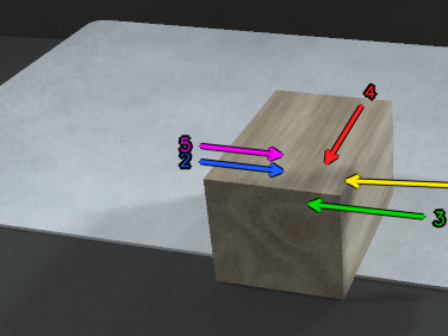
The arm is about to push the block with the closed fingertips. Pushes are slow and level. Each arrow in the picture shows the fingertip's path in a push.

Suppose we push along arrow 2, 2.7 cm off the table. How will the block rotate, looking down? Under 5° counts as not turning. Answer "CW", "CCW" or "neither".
neither
